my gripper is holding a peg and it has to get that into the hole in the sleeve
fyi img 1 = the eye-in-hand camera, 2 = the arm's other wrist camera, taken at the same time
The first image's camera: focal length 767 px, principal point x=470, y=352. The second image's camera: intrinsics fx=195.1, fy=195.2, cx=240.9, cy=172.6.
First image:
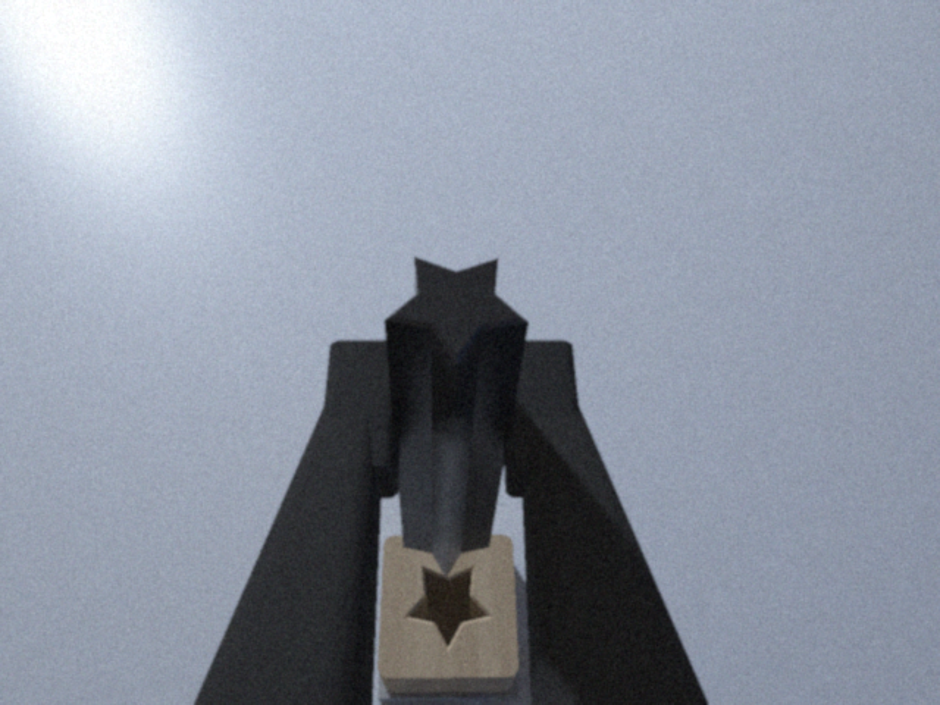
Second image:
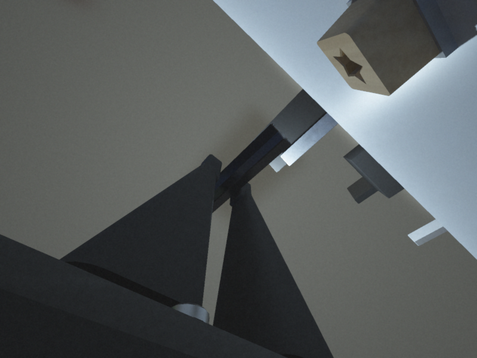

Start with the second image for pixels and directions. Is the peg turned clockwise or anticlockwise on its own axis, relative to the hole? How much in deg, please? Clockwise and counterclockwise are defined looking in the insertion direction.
0.0°

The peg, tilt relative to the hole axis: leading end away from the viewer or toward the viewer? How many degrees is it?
Toward, 1.1°

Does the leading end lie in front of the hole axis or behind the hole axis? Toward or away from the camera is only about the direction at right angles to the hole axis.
Behind

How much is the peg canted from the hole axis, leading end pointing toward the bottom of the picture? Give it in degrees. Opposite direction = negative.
1.8

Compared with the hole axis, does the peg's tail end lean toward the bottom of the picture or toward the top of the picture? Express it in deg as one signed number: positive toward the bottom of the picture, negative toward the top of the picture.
-1.8
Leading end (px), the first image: x=446, y=534
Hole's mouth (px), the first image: x=448, y=602
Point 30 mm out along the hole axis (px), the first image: x=447, y=554
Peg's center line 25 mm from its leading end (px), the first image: x=449, y=466
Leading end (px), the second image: x=280, y=132
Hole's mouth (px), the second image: x=349, y=66
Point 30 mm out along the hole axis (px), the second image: x=289, y=125
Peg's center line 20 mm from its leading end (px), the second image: x=249, y=161
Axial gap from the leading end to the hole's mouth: 35 mm
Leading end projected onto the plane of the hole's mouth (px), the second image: x=347, y=66
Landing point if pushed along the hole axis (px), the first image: x=447, y=594

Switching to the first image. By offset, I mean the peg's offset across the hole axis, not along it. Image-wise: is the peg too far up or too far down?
Too far up

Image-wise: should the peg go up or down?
Down
